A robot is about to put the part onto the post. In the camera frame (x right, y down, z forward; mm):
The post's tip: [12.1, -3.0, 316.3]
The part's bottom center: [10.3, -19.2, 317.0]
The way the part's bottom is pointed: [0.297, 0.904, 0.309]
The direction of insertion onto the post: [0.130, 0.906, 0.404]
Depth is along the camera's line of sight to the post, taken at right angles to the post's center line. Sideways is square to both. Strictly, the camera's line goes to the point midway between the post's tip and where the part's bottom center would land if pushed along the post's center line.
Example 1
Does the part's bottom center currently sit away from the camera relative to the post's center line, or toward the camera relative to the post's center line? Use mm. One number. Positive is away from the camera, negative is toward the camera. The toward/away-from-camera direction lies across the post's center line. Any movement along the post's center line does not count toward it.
7.2

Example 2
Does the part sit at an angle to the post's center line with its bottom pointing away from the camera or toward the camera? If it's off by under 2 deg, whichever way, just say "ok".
toward

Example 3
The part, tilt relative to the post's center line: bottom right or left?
right
